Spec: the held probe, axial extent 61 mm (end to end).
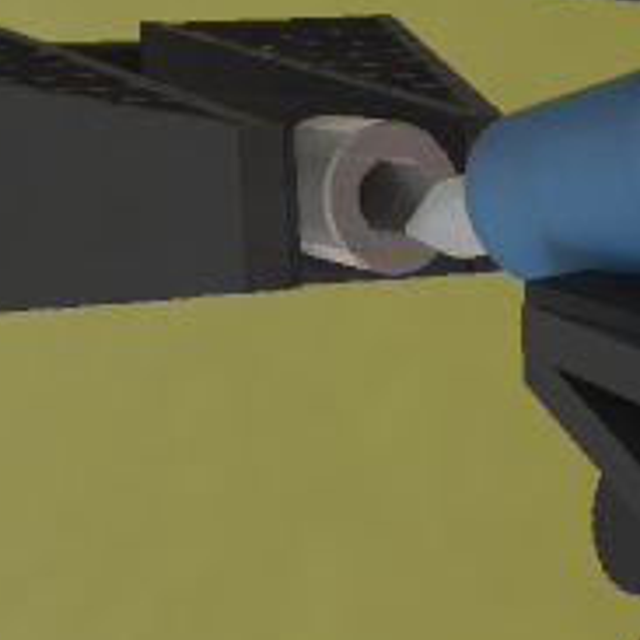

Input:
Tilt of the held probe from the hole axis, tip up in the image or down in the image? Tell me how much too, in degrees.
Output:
10 degrees down

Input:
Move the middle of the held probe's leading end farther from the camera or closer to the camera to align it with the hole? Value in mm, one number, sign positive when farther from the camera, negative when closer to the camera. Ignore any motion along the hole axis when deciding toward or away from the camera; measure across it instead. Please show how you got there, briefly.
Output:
Tip at (410, 229), hole at (394, 197)
Gap along the axis ≈ 26.2 mm
Pushed straight in, it lands at (270, 201)
Its miss has a component of 123.0 px closer to the camera
Scale that way ≈ 10.88 px/mm
Offset = 123.0 / 10.88 = 11.3 mm
Answer: 11.3

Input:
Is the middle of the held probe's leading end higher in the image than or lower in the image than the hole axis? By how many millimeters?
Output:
2.3 mm lower

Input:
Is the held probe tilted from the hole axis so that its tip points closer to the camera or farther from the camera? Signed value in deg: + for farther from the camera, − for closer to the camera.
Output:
3

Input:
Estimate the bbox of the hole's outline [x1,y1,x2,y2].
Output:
[358, 156, 431, 238]

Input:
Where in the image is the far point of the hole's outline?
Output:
(430, 203)

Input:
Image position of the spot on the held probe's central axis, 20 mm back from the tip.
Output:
(545, 196)

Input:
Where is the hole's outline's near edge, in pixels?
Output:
(358, 190)

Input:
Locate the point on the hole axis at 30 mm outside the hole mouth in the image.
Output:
(581, 228)

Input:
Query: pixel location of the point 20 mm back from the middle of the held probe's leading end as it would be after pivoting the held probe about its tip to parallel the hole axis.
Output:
(555, 259)

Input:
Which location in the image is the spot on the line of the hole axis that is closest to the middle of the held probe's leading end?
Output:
(553, 223)
